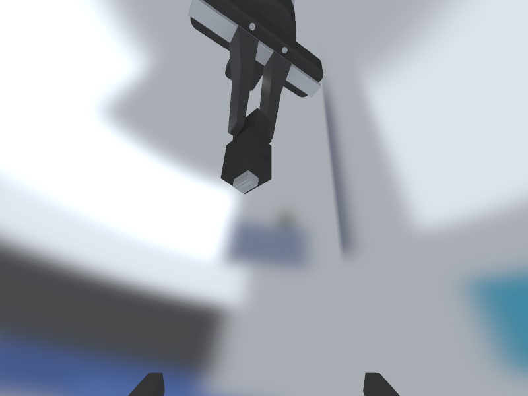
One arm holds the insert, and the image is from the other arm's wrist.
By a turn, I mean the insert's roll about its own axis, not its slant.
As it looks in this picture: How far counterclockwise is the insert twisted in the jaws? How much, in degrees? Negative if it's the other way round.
-16
